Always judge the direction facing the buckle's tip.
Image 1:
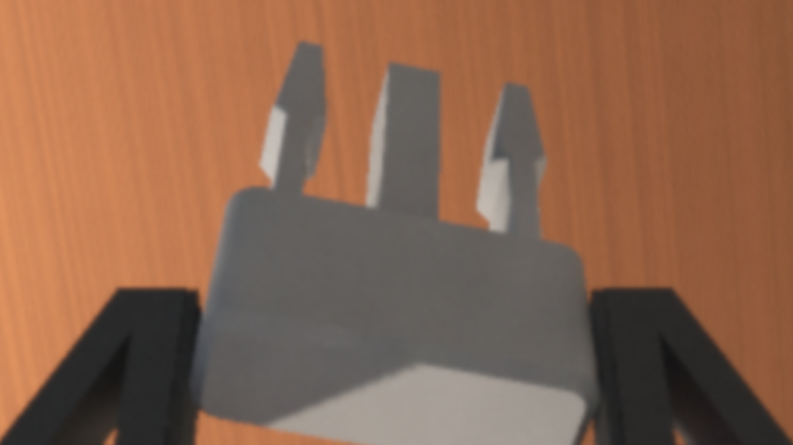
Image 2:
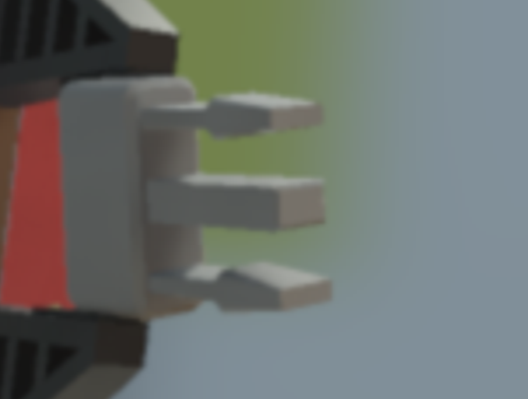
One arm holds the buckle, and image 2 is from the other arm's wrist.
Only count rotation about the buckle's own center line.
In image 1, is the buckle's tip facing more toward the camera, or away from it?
Away
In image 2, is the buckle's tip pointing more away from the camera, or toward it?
Toward
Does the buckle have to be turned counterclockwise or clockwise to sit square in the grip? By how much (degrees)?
Clockwise, 12°
